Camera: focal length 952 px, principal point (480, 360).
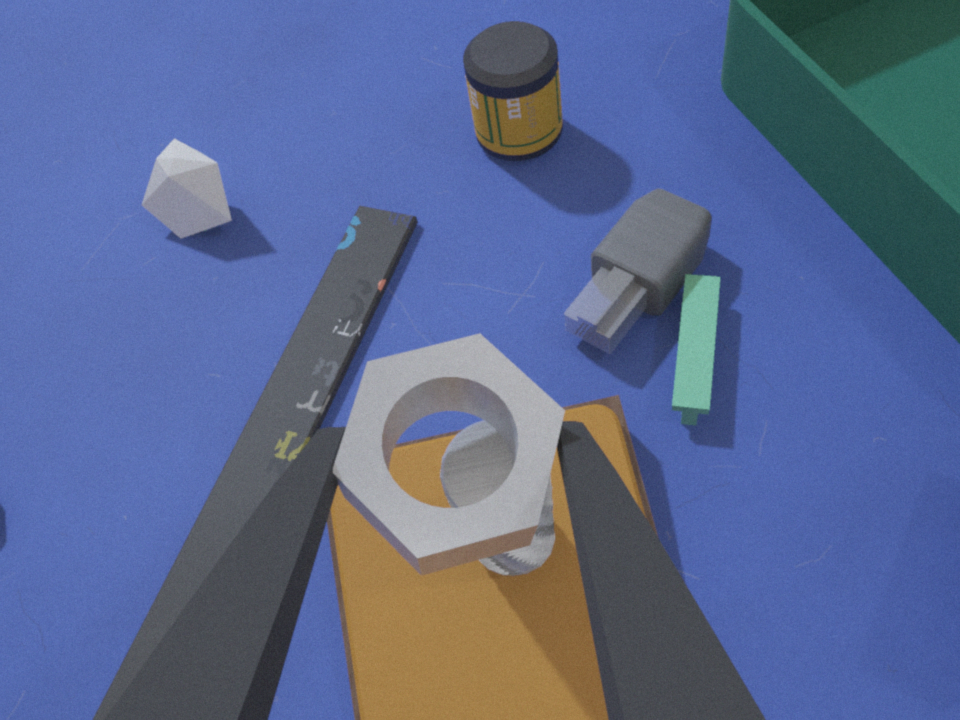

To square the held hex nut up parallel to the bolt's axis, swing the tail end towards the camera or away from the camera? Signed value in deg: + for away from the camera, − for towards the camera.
3
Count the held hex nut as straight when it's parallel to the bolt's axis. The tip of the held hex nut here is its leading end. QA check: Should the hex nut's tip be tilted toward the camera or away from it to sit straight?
The tip should be tilted 3° toward the camera.
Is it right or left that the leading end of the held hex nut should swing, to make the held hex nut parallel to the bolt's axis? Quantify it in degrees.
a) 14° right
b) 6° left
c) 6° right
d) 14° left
c
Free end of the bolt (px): (494, 469)
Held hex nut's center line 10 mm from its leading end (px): (450, 448)
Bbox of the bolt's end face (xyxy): [443, 421, 545, 520]
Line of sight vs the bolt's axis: 16°
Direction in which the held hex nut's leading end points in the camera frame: [-0.02, 0.37, 0.93]
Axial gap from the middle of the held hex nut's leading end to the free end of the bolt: 6 mm
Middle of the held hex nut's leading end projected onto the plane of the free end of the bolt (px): (455, 479)
